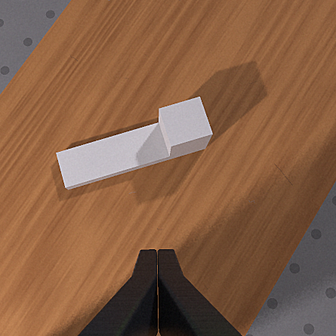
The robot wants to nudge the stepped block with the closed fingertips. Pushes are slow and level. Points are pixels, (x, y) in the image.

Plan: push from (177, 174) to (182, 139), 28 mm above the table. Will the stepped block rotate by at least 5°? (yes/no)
yes
